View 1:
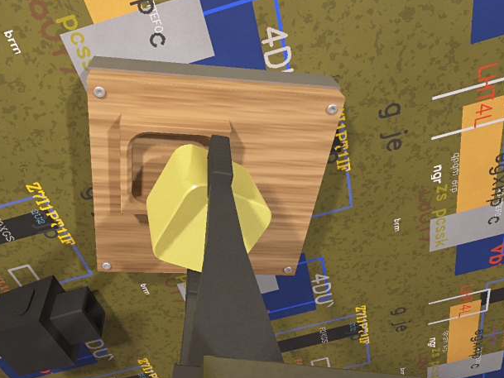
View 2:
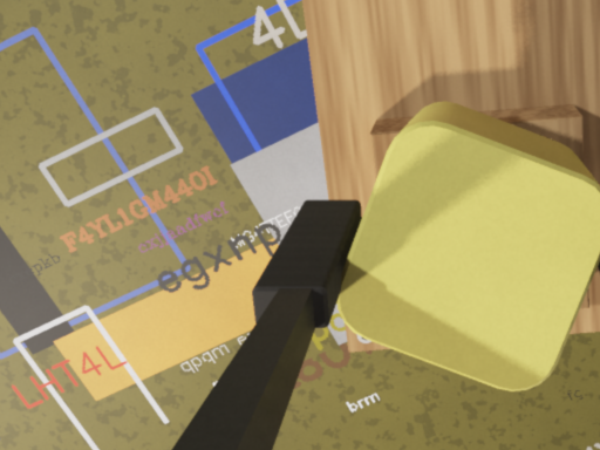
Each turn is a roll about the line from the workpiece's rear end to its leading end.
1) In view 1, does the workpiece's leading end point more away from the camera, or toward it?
Away
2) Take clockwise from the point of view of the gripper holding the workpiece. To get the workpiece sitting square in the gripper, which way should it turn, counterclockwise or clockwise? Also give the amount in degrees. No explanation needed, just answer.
Counterclockwise, 21 degrees
